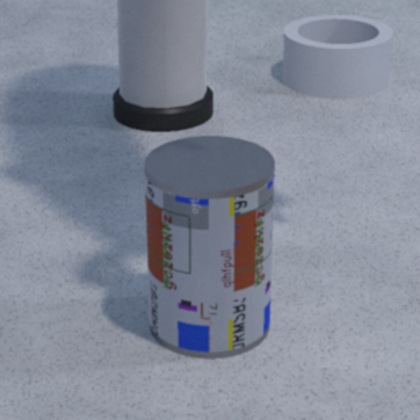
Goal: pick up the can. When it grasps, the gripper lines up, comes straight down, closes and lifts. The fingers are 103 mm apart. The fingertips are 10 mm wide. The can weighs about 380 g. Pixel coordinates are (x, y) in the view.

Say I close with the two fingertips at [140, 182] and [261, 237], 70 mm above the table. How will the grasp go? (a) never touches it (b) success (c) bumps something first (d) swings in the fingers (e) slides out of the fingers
c
